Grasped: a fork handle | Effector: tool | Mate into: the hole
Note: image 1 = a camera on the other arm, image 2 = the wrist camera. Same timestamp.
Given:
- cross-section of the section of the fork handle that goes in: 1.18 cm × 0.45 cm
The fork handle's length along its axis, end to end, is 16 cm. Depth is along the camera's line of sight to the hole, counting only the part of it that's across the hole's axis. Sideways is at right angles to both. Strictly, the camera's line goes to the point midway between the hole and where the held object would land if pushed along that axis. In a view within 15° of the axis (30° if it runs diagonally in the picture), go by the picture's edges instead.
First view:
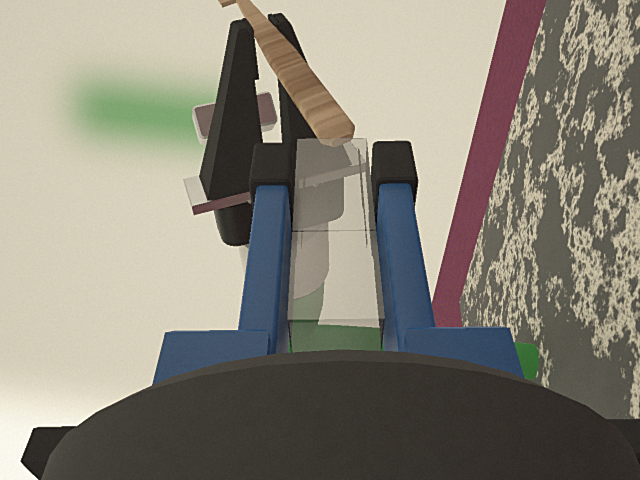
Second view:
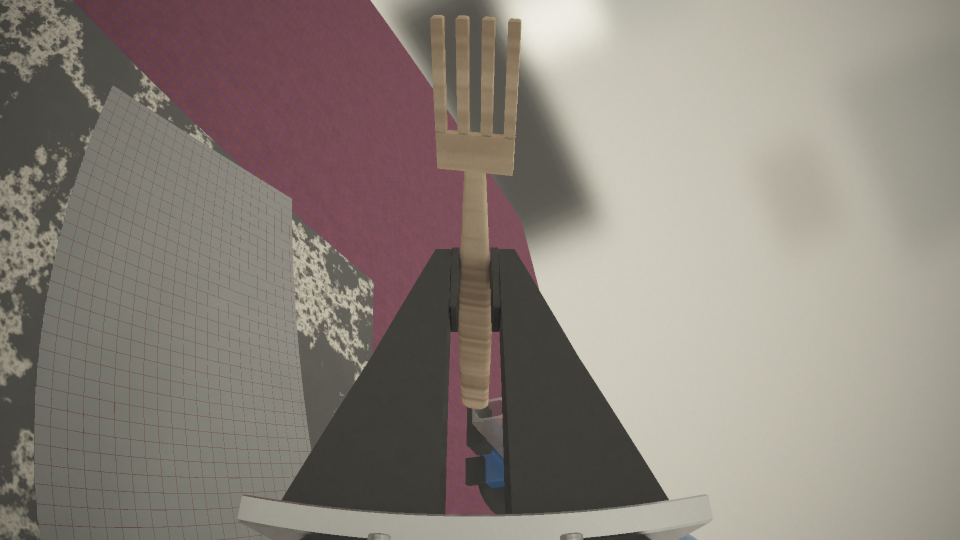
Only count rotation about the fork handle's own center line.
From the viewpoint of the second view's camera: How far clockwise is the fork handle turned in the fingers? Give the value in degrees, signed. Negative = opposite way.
10
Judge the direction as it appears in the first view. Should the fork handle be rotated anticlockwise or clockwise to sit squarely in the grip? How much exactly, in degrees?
10 deg clockwise
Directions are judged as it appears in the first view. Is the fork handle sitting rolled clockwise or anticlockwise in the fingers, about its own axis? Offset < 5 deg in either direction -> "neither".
Anticlockwise
